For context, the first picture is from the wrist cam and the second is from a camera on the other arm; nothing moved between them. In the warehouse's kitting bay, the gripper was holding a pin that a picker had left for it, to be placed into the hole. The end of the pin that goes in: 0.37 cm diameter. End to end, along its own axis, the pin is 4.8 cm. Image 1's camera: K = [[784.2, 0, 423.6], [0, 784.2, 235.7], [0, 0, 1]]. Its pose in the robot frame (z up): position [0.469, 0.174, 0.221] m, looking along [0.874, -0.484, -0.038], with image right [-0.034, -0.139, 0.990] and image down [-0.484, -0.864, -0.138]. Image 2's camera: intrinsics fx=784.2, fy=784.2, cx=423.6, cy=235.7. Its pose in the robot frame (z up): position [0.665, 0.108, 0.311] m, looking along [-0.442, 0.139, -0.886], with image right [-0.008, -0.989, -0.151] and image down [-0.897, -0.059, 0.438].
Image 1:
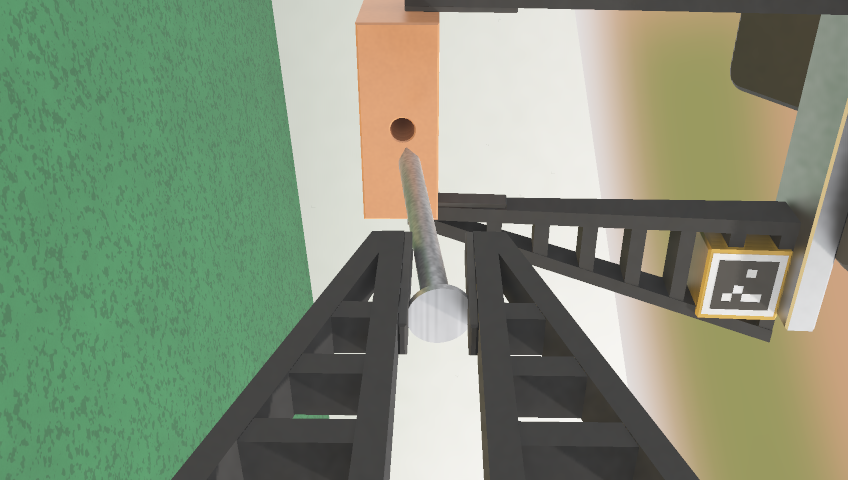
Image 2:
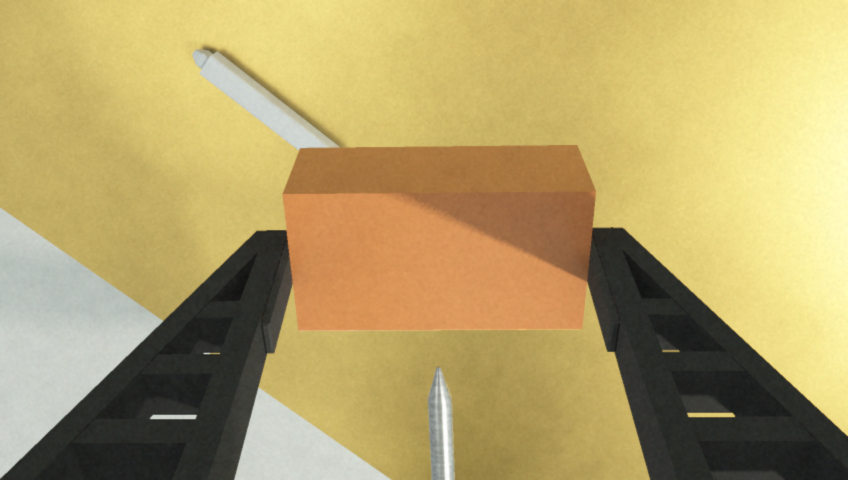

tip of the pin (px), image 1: [406, 149]
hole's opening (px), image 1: [402, 130]
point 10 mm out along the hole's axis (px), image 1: [399, 151]
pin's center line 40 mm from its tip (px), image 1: [432, 277]
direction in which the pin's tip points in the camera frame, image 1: [-0.10, -0.51, 0.85]
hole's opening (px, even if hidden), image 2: [442, 303]
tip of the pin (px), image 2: [438, 366]
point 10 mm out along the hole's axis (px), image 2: [442, 358]
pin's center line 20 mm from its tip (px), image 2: [443, 475]
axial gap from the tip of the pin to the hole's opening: 10.5 mm
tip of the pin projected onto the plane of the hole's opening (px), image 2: [437, 308]
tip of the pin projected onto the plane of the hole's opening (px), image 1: [408, 126]
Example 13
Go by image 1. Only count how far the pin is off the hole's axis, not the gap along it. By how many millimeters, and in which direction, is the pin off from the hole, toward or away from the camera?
0.8 mm toward the camera
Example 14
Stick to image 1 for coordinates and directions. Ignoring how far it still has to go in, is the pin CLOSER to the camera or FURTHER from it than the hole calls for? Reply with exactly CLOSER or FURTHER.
CLOSER
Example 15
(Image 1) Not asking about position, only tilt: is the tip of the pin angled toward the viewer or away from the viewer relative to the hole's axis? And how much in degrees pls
toward, 1 deg
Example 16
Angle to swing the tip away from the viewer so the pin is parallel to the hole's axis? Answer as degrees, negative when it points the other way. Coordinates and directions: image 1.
1
